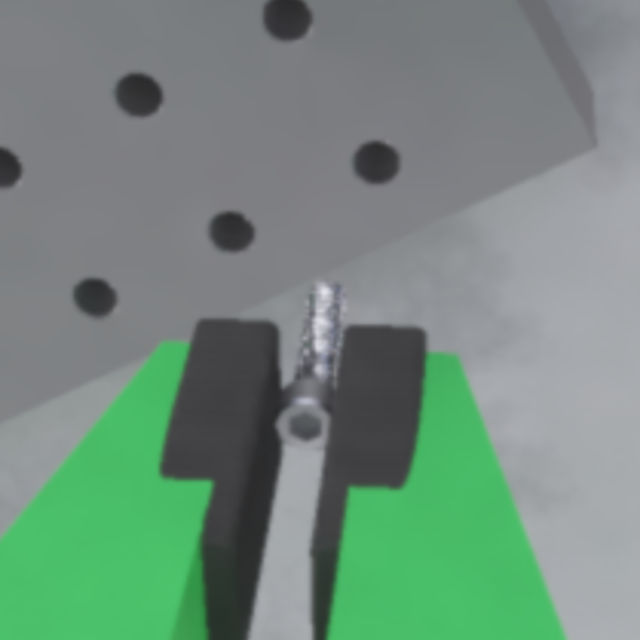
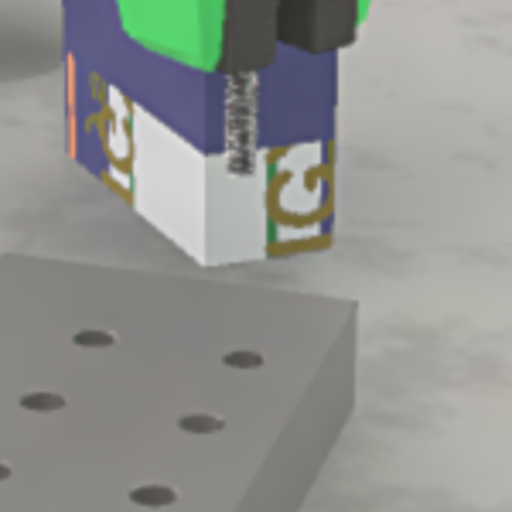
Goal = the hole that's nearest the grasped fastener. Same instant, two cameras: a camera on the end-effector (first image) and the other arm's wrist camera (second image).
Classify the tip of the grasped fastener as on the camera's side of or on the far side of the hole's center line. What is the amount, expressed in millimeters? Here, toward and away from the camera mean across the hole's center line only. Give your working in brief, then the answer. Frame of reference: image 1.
Image 1: leading end at (328,295), hole at (376,163)
Image 2: leading end at (240,172), hole at (243,358)
Let g be the gap along the axis, d the offset away from image 1's camera, and s the offset to the right in image 1
s ≈ -2.0 mm
In image 1 it looks 10.9 mm out along the axis: 0.45 g + 0.89 d + 0.01 s = 10.9
In image 2 it looks 17.4 mm out along the axis: 0.91 g - 0.34 d + 0.24 s = 17.4
Solving: g = 20.4 mm, d = 2.0 mm
Answer: 2.0 mm to the far side
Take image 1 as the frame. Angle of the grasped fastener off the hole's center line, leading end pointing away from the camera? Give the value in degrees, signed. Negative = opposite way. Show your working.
Leading end at (328,295)
10 mm back along its center line: (316,365)
If it were straight, that would be at (315,363)
The difference has a component of 1.6 px away from the camera
At about 11.11 px/mm, that's 1.6 / 11.11 = 0.1 mm
Its back end leans asin(0.1 / 10) = 1° that way, so its leading end points towards the camera
Answer: -1
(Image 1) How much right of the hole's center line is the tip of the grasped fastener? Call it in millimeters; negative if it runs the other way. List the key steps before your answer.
Leading end at (328,295), hole at (376,163)
Gap along the axis ≈ 20.4 mm
Pushed straight in, it lands at (351,179)
Its miss has a component of 22.3 px left
Scale that way ≈ 11.21 px/mm
Offset = 22.3 / 11.21 = 2.0 mm
Answer: -2.0
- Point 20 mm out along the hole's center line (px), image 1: (357,276)
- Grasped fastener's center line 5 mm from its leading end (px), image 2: (241,121)
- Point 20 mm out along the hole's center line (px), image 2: (245,166)
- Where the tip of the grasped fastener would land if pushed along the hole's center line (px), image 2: (238,369)
